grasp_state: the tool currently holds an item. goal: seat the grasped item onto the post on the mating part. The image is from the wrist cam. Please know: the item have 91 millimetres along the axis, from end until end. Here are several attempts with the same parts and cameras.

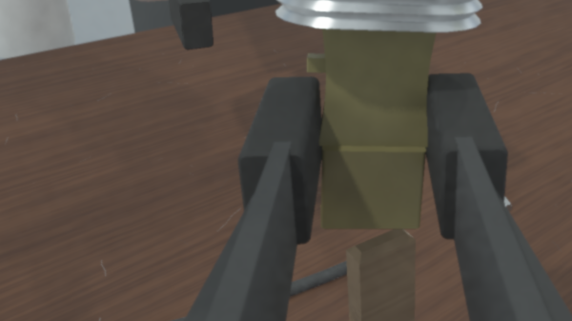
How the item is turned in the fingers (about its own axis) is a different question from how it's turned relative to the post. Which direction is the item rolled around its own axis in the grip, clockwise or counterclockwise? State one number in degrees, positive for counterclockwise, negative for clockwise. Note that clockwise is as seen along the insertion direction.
2

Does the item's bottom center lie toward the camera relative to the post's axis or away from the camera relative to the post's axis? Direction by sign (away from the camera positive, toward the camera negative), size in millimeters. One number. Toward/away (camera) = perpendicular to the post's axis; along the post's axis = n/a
0.8

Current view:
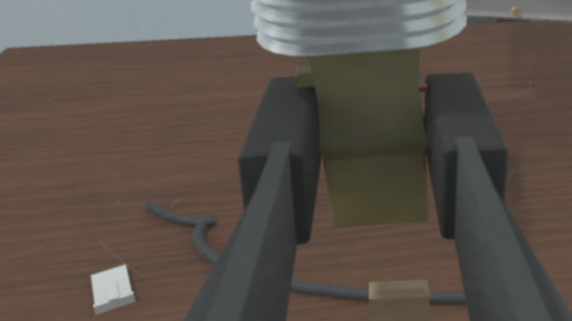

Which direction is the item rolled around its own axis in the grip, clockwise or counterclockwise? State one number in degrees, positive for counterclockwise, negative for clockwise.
-1

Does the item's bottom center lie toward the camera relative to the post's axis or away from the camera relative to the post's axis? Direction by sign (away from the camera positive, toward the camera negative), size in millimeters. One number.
-3.1
